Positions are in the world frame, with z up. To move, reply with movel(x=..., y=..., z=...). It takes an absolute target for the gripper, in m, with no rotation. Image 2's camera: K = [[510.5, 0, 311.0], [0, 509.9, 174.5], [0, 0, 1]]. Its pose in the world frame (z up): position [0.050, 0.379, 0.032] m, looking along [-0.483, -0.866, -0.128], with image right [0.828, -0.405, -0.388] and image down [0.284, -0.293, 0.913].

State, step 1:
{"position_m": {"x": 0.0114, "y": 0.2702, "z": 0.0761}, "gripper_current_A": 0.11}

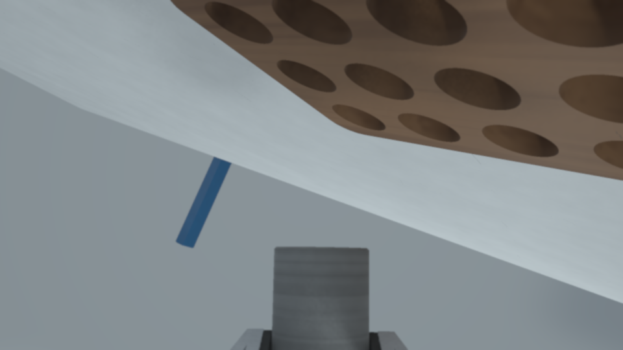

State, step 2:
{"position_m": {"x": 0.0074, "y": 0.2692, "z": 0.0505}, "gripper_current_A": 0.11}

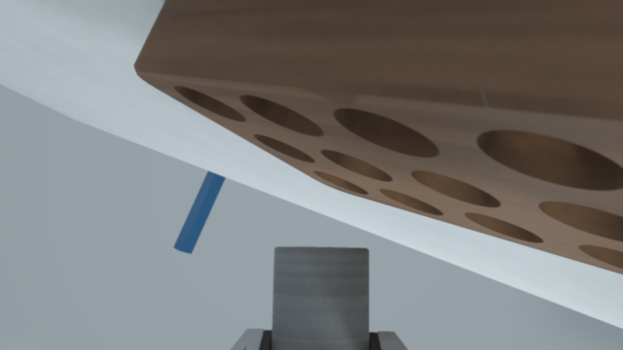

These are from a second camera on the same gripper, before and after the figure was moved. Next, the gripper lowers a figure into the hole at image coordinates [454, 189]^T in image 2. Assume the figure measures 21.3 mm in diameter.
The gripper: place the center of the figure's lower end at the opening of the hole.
movel(x=0.0274, y=0.2569, z=0.0262)
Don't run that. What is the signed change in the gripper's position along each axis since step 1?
{"x": -0.0040, "y": -0.0010, "z": -0.0256}
